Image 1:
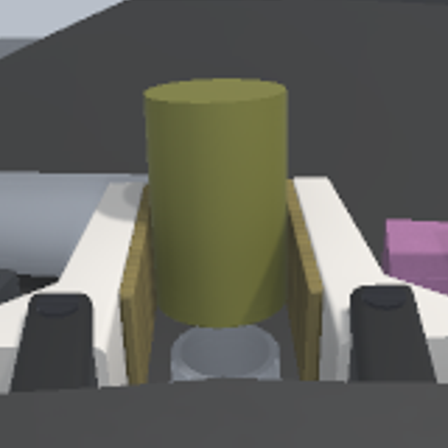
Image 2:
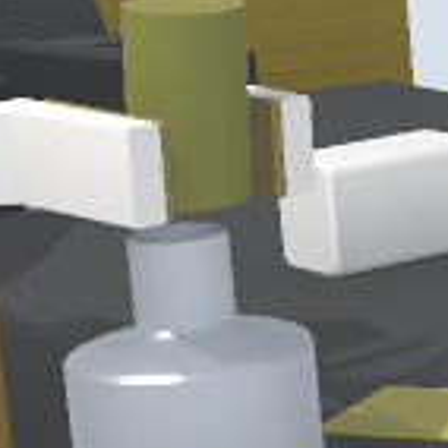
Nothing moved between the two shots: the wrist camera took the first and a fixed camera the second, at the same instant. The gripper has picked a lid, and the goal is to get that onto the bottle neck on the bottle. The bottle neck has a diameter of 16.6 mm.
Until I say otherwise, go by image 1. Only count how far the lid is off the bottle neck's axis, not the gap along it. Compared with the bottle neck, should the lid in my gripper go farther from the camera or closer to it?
It should go closer to the camera.
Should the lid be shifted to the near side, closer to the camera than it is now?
Yes
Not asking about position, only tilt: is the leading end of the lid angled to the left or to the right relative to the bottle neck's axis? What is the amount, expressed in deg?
0°
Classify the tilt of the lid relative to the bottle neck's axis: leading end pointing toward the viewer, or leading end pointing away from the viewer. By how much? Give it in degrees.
Toward, 6°
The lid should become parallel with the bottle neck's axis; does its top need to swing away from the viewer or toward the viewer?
Toward
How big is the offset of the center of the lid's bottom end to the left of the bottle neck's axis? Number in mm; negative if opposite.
0.4
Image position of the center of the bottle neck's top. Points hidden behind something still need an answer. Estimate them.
(225, 350)
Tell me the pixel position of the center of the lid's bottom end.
(221, 298)
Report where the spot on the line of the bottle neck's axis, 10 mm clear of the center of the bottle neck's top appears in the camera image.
(224, 294)
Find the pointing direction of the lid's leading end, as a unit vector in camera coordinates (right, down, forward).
[0.04, 0.94, 0.34]
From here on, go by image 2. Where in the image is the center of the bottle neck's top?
(176, 232)
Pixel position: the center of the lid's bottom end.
(191, 197)
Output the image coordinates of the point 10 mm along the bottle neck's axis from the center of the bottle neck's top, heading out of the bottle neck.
(170, 172)
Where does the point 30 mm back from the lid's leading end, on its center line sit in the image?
(183, 15)
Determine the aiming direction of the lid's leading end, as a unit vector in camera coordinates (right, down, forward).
[0.00, 0.96, 0.28]
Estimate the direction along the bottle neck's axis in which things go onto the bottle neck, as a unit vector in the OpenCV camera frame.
[0.07, 0.98, 0.20]
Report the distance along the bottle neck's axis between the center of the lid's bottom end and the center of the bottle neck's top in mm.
6.2 mm
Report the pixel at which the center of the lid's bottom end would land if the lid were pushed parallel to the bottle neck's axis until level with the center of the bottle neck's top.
(194, 234)
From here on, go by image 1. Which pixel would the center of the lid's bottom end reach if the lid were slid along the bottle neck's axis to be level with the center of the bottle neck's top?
(222, 332)
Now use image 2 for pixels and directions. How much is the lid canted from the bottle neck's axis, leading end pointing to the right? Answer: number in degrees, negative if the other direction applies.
-3
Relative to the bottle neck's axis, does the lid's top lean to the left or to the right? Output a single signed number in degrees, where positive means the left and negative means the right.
-3
